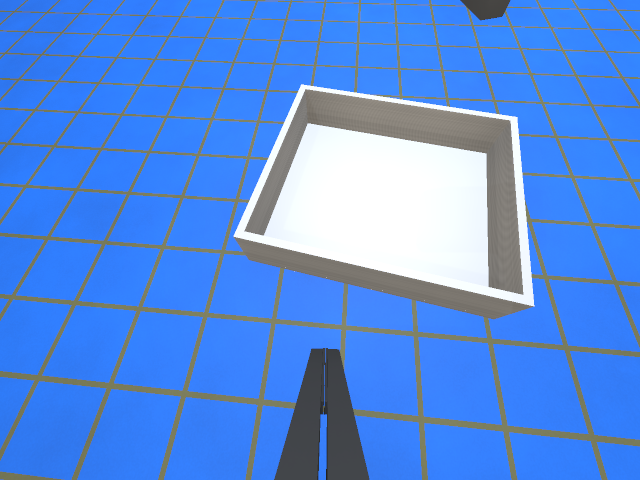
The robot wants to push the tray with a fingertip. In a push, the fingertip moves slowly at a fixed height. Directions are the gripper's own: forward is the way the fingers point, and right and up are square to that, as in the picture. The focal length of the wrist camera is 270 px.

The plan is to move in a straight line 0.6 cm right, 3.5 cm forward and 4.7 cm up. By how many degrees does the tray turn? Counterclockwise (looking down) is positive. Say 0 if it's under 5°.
-6

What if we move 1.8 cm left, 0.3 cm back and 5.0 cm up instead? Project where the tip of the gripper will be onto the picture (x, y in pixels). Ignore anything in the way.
(284, 248)
